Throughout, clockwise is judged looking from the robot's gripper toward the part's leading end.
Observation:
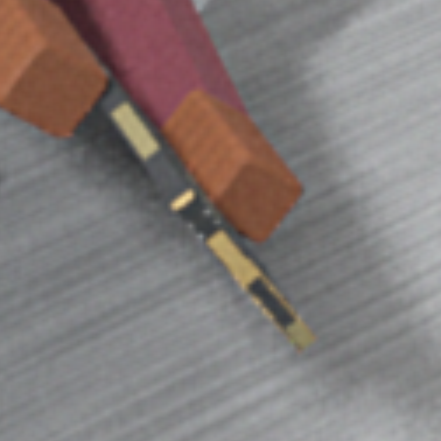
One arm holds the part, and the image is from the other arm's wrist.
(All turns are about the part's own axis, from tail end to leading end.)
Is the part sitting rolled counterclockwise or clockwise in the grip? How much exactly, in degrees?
18° counterclockwise

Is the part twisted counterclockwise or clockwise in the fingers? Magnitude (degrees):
18° counterclockwise
